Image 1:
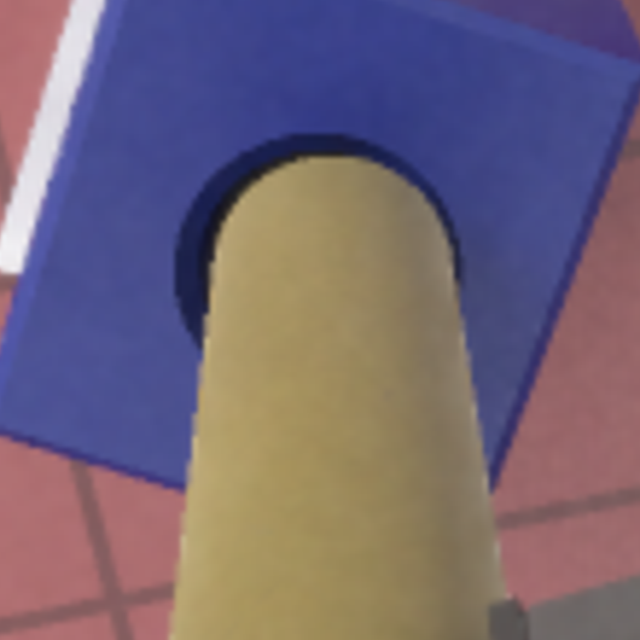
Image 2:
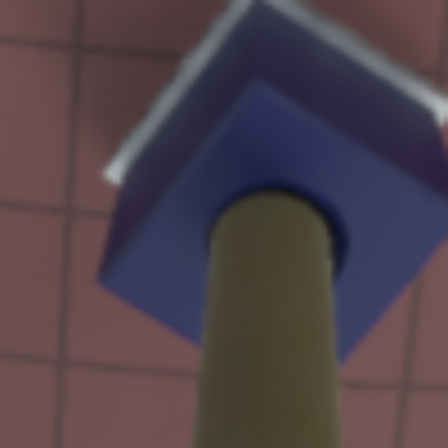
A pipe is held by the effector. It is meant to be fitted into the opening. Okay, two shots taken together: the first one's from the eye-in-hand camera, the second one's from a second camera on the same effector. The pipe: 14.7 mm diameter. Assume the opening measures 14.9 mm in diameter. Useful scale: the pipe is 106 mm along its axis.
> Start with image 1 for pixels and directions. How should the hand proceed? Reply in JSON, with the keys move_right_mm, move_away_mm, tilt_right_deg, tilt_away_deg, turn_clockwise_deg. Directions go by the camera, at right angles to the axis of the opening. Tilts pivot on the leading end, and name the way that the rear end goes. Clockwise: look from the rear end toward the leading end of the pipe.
{"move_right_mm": -0.9, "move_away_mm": 0.1, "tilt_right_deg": 0, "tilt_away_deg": 2, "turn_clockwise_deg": 0}
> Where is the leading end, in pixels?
(332, 272)
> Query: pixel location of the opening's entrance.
(317, 272)
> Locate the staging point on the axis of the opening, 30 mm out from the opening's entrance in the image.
(320, 438)
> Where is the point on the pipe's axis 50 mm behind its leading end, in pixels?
(339, 548)
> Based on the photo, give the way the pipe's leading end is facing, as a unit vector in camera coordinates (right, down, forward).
[-0.01, -0.30, 0.95]
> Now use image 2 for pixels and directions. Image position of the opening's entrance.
(277, 245)
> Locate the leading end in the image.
(270, 246)
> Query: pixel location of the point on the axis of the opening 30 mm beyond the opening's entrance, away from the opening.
(279, 354)
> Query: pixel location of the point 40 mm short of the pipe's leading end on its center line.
(267, 411)
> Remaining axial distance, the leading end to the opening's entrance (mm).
0.4 mm
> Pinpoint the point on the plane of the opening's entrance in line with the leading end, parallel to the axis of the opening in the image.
(270, 244)
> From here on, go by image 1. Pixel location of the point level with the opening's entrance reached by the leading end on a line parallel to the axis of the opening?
(332, 270)
